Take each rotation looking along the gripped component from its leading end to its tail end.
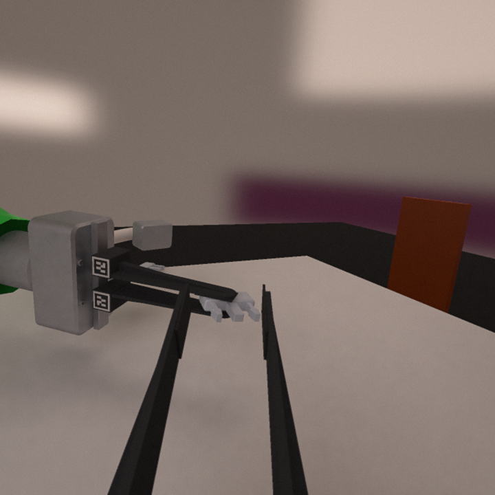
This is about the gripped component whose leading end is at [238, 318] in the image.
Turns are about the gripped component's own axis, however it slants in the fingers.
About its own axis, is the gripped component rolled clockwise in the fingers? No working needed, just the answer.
yes
